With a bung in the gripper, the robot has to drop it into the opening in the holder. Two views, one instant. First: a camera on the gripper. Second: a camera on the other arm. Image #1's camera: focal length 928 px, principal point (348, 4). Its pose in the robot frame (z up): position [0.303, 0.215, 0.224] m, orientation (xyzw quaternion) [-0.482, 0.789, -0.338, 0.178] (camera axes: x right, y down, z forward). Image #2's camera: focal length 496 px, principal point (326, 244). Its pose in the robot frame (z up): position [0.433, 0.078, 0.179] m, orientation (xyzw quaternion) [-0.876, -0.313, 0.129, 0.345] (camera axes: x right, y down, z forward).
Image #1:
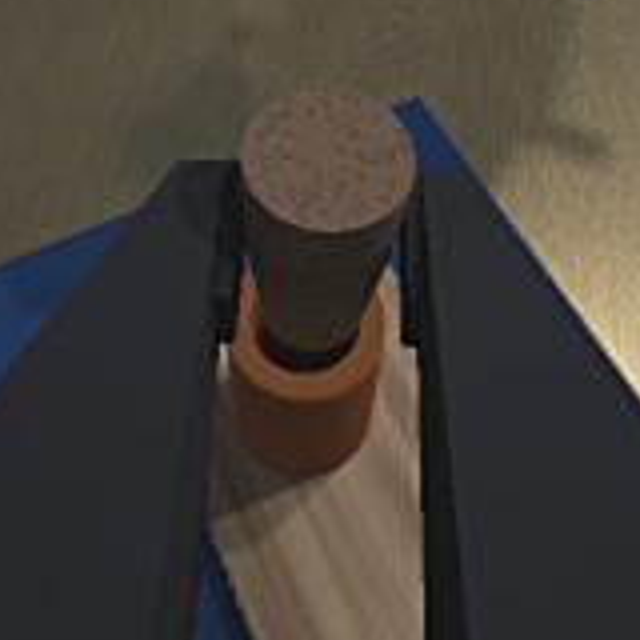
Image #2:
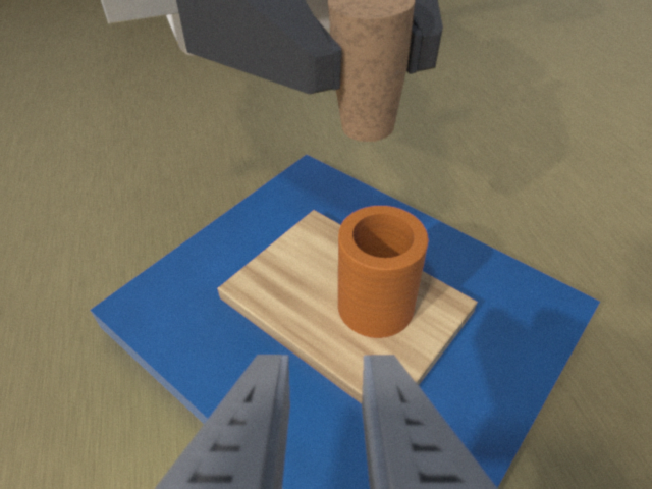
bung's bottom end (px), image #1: (312, 299)
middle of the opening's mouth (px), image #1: (305, 319)
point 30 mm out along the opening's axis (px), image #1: (308, 234)
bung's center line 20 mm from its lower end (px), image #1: (320, 227)
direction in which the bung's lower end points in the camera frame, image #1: [-0.08, 0.70, 0.70]
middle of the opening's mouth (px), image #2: (383, 235)
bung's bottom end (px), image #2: (368, 126)
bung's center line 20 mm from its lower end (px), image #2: (369, 63)
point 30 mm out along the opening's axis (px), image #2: (390, 162)
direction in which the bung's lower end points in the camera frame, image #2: [0.04, 0.67, 0.74]
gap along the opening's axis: 34.4 mm
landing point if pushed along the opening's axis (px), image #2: (363, 210)
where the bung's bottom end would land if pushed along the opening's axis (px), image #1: (309, 393)
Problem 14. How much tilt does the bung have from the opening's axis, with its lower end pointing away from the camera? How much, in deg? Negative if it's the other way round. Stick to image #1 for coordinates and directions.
0
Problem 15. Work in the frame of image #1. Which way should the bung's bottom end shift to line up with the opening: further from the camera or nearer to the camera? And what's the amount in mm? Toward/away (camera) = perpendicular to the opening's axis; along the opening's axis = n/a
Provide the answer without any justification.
13.6 mm further
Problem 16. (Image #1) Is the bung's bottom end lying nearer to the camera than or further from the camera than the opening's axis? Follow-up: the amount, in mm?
13.6 mm nearer
